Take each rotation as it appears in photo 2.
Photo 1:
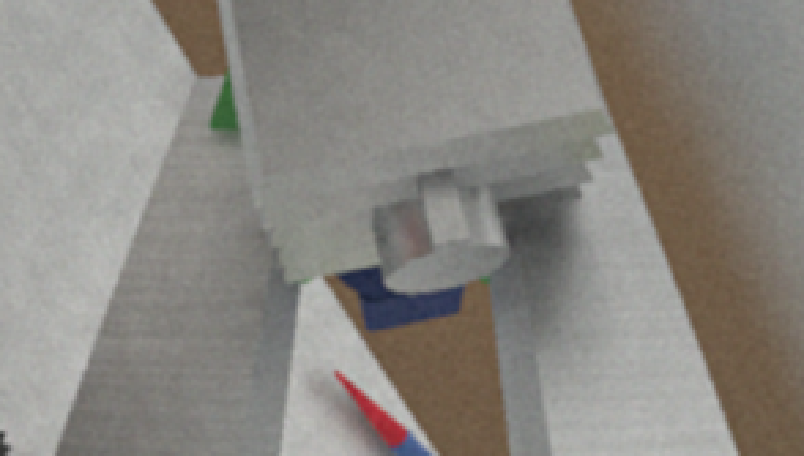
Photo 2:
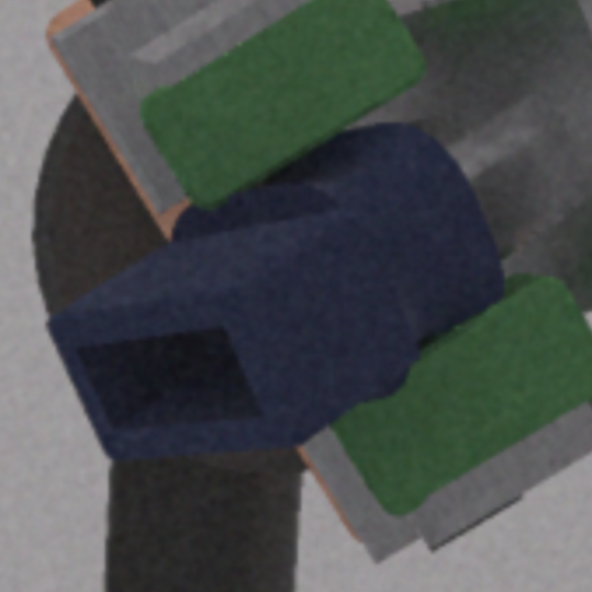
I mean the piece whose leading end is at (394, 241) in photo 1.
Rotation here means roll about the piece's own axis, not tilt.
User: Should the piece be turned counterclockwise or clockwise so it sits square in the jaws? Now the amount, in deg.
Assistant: Counterclockwise, 13°
